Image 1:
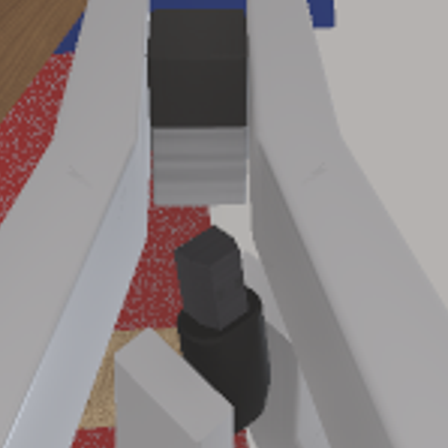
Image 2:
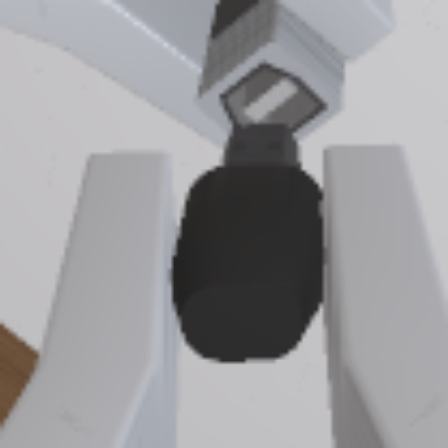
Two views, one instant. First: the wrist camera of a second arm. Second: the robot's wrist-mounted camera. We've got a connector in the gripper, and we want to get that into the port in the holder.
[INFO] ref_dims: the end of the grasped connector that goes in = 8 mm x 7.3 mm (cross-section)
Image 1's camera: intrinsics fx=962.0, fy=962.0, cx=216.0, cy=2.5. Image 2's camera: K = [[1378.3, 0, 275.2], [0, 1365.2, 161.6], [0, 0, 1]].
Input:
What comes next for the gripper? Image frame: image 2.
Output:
Tilt the connector's tail end 8 deg away from the camera, pivoting on its leading end. Twist it 39 deg counterclockwise, as seen from its tail end. Shift the connector 0.2 cm away from the camera. Then push it straight in.
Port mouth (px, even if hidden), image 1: (200, 176)
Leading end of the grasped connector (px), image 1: (209, 246)
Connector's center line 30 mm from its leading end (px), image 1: (232, 396)
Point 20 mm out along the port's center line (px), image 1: (201, 278)
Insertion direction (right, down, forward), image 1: [0.00, -0.87, -0.50]
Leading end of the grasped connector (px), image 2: (262, 154)
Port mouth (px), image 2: (268, 105)
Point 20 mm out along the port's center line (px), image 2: (255, 208)
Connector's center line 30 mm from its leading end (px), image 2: (244, 304)
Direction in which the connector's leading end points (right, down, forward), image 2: [0.04, -0.44, 0.90]
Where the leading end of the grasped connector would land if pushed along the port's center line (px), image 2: (270, 93)
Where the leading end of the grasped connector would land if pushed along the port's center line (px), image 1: (208, 181)
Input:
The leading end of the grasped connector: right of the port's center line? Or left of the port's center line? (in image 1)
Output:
Right
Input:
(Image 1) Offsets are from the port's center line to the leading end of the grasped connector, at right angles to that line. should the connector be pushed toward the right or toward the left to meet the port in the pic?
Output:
toward the left
